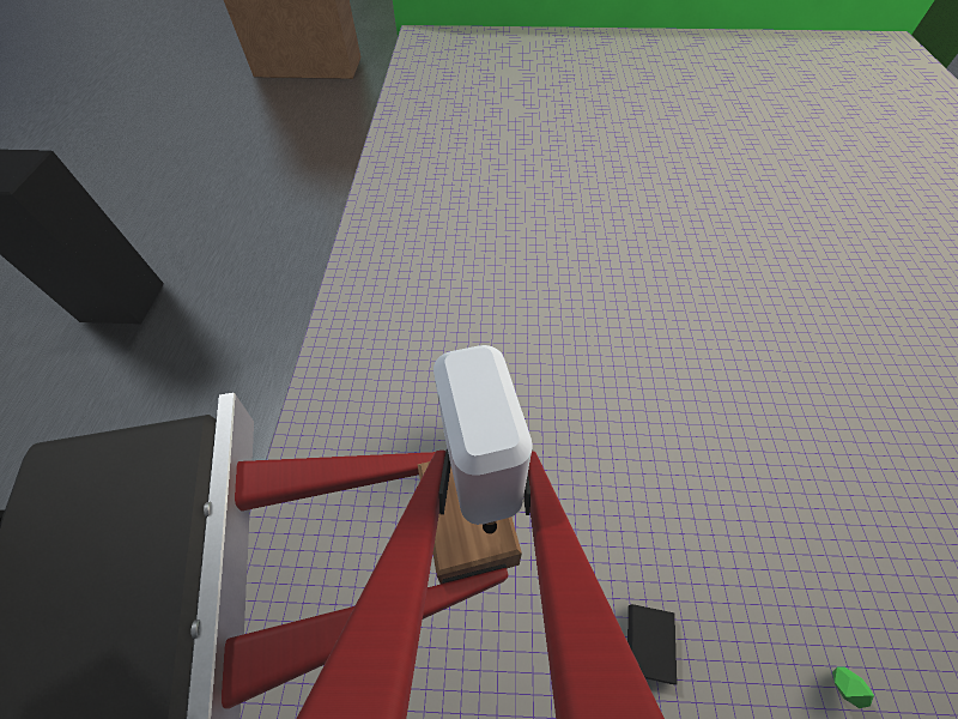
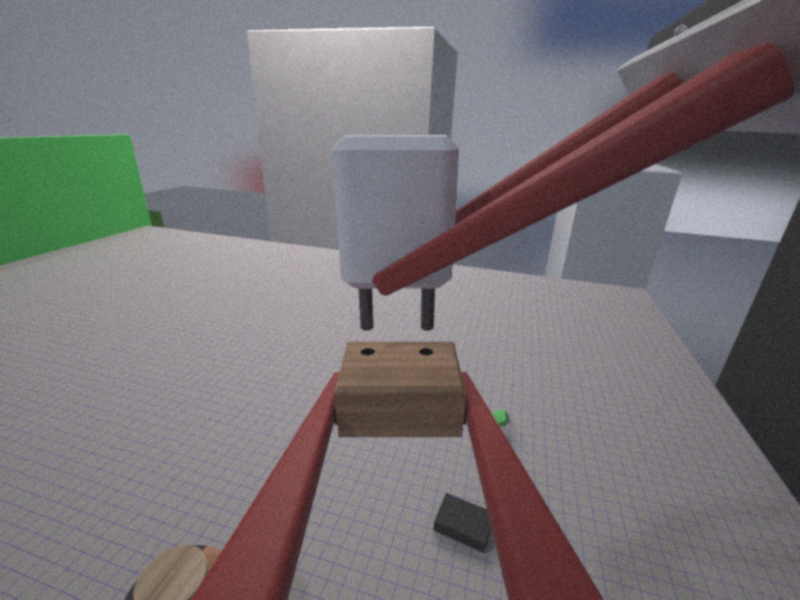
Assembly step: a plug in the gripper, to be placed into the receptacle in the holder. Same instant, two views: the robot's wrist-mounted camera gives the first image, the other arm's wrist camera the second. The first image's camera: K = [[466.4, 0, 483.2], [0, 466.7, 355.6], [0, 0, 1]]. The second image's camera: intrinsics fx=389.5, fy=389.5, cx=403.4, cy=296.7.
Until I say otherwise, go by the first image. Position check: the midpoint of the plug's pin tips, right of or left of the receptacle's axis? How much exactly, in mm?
0 mm
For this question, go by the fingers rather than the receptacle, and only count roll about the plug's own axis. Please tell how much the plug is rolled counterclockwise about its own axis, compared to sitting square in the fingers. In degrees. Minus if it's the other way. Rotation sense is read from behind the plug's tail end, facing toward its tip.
14
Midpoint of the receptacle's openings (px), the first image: x=482, y=497
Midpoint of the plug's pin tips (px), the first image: x=482, y=488
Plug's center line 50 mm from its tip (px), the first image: x=480, y=411
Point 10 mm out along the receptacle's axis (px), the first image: x=482, y=486
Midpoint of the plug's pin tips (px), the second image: x=397, y=328
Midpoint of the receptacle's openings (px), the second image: x=396, y=351
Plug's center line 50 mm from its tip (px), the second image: x=395, y=161
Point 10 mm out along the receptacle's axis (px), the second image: x=396, y=324
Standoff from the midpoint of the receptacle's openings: 9 mm
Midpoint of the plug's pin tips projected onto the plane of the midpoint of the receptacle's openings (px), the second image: x=397, y=351
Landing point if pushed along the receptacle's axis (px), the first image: x=482, y=497
